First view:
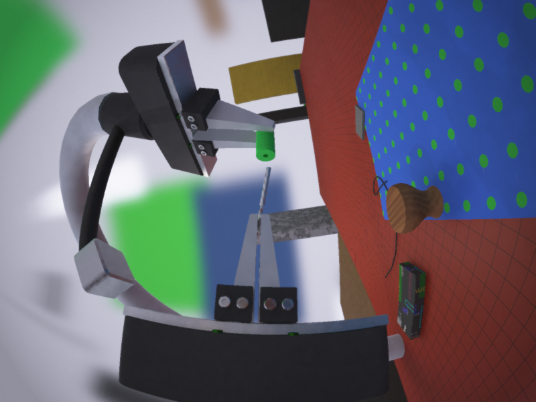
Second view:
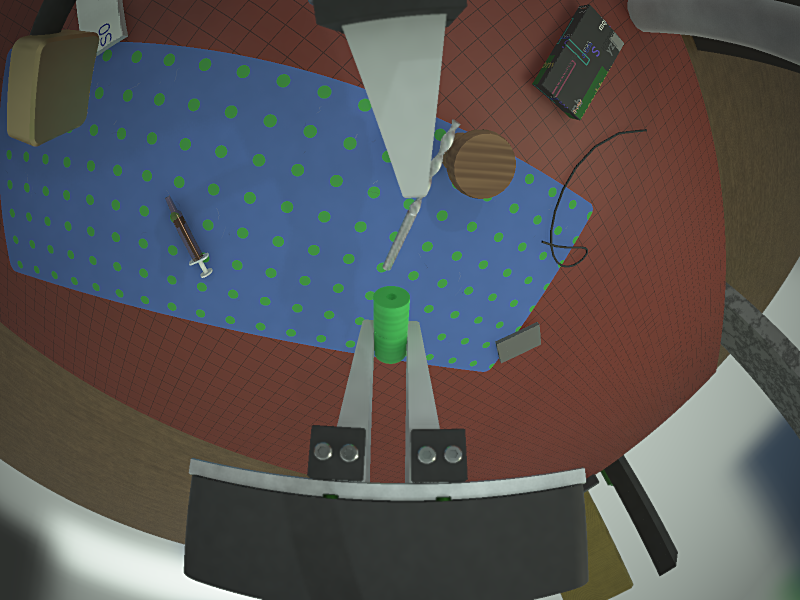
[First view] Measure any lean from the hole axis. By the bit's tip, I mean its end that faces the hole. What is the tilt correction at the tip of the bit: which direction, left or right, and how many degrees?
Left, 12°

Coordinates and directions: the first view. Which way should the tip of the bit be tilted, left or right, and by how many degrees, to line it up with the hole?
Left, 12 degrees

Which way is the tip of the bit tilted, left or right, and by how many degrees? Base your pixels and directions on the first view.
Right, 12 degrees

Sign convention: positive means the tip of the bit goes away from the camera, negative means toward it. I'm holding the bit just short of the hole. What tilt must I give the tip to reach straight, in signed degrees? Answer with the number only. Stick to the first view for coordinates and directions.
18

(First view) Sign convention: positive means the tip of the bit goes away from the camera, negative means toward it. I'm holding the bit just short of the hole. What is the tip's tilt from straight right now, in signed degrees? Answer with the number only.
-18

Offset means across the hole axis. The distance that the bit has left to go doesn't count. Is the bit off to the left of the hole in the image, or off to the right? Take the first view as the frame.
It's off to the right.

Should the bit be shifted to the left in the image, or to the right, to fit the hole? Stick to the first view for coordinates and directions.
It should be shifted to the left.

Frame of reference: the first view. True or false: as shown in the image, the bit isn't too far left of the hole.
True

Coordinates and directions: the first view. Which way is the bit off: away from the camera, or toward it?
toward

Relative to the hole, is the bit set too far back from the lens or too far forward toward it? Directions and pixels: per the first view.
Too far forward toward the lens, 2 mm.
